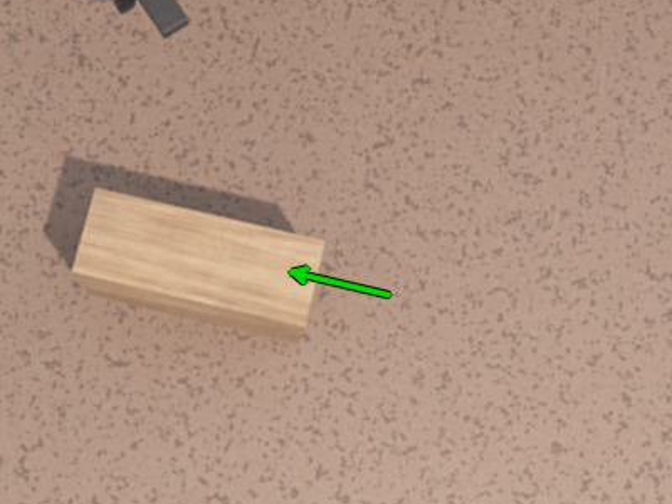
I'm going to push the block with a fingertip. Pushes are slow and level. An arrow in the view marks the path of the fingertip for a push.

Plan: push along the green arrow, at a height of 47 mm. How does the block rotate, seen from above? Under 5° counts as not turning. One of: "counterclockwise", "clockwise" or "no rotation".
no rotation
